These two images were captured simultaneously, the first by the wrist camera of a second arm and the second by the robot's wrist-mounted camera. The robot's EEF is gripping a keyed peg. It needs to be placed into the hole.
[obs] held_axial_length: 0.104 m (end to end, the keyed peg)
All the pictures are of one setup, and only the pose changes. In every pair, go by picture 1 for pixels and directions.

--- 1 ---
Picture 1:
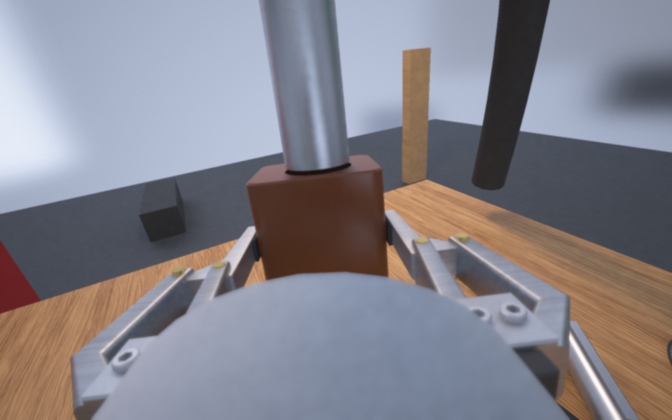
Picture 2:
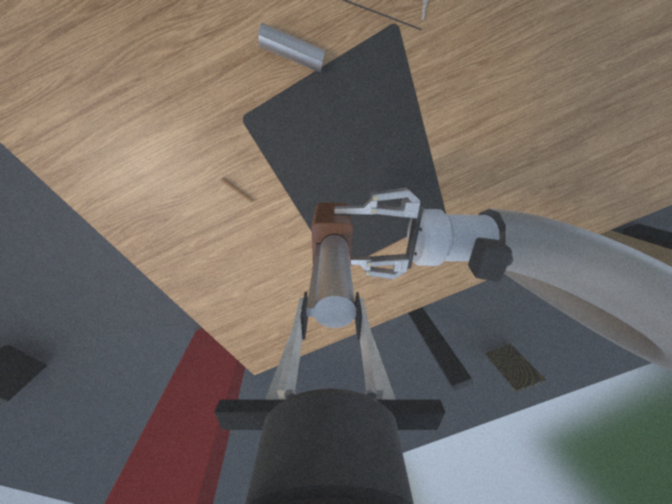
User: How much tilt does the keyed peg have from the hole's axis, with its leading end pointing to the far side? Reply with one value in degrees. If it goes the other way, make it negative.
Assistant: 0.0
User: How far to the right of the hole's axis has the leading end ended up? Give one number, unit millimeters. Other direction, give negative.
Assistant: 0.0
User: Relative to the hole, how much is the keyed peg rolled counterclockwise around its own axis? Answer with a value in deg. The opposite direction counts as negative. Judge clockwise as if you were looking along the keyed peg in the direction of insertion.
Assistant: 0.0
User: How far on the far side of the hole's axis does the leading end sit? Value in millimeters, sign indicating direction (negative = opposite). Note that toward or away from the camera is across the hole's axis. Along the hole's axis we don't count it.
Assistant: 0.0
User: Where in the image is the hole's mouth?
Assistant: [318, 167]
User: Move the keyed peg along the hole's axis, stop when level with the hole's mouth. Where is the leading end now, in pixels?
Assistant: [318, 167]

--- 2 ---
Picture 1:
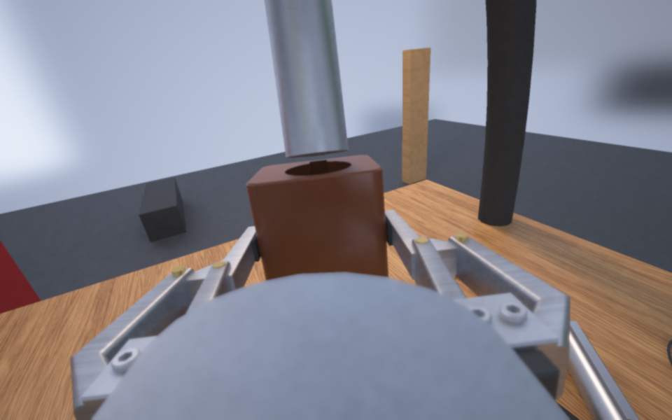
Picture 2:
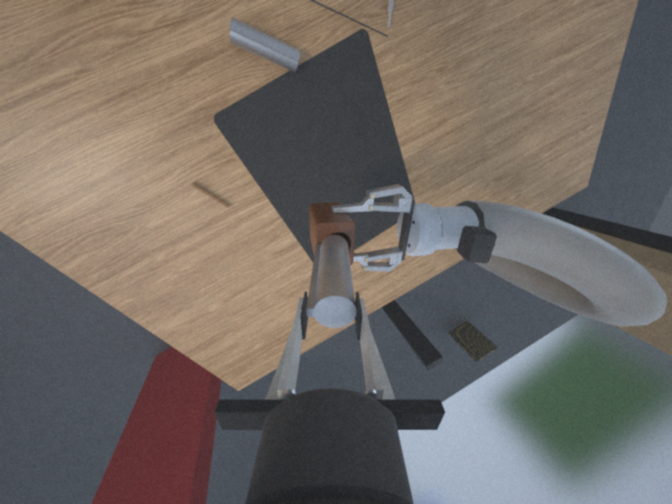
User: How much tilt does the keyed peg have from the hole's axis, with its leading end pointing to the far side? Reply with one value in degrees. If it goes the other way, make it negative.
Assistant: -10.6
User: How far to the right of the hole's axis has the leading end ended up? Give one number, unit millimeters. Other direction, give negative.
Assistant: 0.5
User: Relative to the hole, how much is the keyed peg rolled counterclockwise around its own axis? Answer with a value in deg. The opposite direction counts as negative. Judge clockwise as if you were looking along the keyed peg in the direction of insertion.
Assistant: 0.7
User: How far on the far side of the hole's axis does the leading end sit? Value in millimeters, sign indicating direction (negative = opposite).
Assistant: 5.3
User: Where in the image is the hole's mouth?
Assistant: [318, 167]
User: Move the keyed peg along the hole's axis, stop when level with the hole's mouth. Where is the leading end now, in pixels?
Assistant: [318, 165]

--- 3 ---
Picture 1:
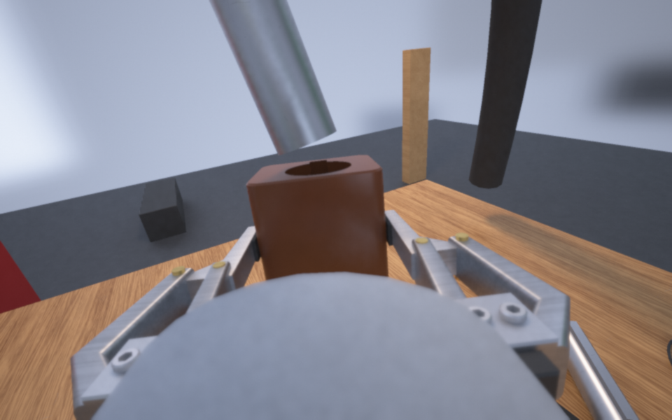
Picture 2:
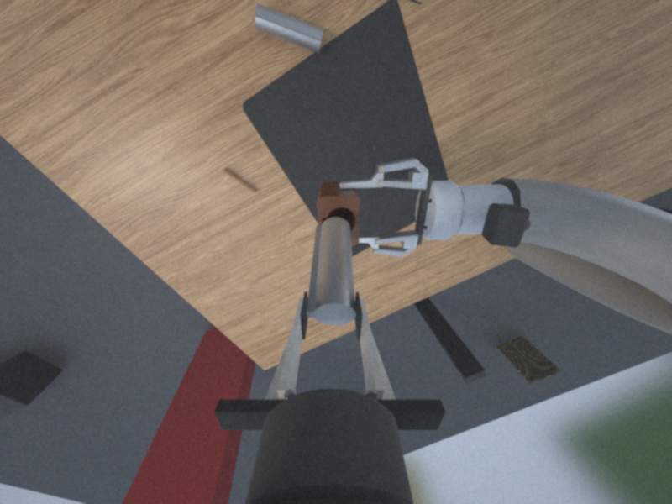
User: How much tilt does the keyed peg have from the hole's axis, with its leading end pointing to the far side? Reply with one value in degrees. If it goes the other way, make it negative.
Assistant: -2.0
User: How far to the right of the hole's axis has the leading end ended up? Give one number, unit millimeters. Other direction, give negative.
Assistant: -3.7
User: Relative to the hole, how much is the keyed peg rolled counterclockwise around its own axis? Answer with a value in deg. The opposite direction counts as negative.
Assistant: -2.6
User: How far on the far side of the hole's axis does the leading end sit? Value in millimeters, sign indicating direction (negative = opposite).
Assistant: 6.6
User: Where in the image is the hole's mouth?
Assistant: [318, 167]
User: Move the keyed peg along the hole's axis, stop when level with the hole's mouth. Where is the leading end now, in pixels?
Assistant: [310, 166]

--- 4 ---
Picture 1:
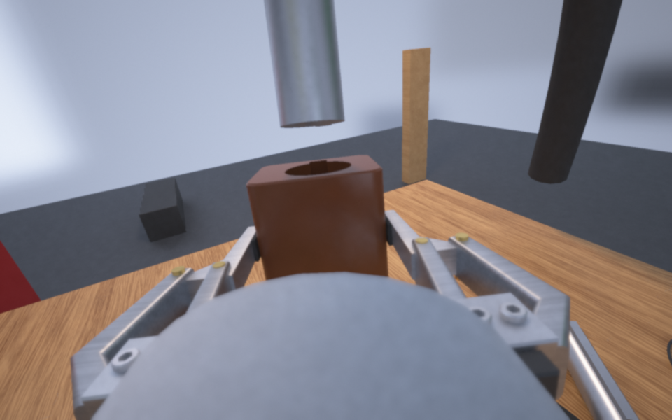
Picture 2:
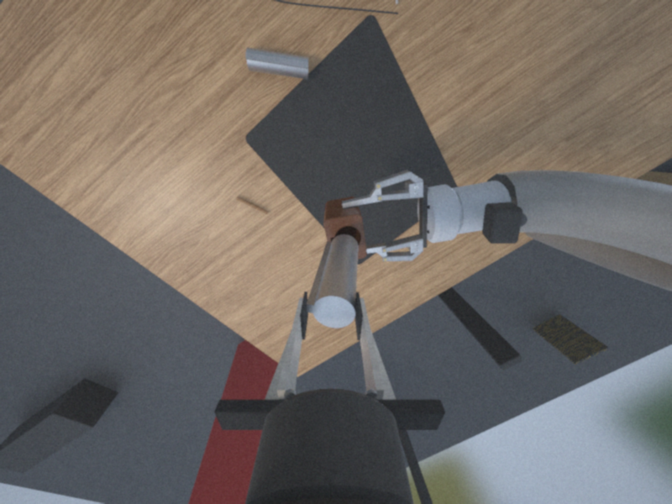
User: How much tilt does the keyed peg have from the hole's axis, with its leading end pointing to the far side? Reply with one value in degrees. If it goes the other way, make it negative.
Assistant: -7.0
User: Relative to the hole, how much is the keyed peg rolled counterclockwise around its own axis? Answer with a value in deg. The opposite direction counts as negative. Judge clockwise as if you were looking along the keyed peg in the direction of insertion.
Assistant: -16.4
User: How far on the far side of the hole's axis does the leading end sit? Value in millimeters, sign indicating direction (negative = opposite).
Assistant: 5.3
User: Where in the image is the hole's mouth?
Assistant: [318, 167]
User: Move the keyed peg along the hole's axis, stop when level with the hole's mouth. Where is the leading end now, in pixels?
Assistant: [317, 165]
